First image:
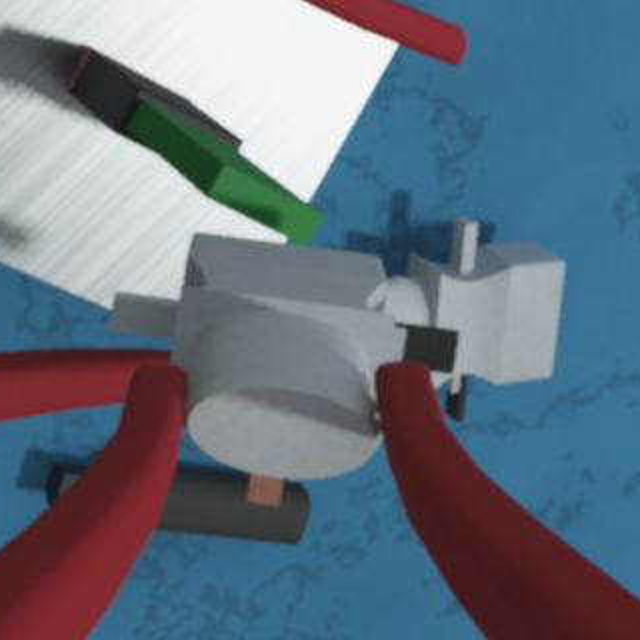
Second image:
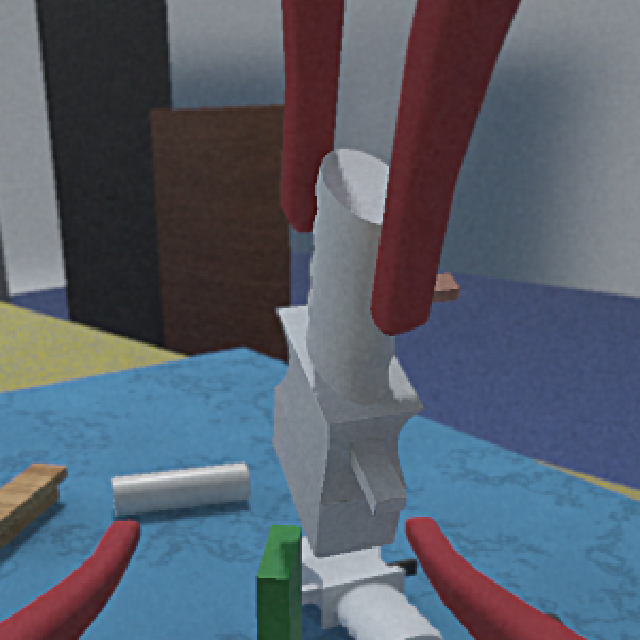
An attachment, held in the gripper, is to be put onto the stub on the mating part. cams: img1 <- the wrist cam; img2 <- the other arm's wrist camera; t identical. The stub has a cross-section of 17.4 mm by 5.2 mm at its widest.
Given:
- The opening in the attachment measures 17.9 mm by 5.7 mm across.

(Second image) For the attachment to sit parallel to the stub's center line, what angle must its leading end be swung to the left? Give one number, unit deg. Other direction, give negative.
-3

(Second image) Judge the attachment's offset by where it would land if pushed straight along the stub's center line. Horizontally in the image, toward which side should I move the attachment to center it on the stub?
The left.

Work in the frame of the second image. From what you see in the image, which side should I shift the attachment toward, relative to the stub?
The left

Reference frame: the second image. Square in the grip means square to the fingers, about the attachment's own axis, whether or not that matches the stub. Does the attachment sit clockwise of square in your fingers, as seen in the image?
Yes

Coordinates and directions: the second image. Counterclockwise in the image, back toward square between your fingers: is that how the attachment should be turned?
Yes

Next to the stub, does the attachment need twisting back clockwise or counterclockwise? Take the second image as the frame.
clockwise

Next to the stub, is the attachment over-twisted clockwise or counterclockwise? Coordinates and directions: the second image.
counterclockwise

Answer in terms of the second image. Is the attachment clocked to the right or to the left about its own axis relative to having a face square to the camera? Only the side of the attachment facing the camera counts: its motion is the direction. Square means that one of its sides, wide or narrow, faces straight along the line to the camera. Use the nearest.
Right

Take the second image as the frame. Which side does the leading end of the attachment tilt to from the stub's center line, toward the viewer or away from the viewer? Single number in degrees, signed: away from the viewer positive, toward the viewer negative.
23

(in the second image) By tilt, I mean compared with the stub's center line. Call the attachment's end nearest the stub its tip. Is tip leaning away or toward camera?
away

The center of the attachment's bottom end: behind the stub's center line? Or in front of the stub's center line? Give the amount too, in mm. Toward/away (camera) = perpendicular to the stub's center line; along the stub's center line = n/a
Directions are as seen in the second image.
Behind, 1.6 mm

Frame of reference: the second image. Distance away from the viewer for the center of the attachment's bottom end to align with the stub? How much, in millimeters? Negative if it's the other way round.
-1.6
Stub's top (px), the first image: (266,207)
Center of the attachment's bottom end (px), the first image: (280,289)
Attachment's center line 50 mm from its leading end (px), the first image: (281,425)
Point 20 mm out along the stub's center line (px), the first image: (327,256)
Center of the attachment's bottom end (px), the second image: (330,490)
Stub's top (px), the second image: (280,550)
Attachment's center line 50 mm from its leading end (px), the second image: (364,202)
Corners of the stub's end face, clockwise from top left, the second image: (272,524), (301,525), (289,579), (255,577)
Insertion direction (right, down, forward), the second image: [0.01, 0.94, 0.35]
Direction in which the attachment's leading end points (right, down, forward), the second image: [-0.03, 0.72, 0.69]
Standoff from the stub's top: 9.9 mm
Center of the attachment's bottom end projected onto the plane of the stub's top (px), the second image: (329,545)
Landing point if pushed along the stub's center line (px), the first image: (252,263)
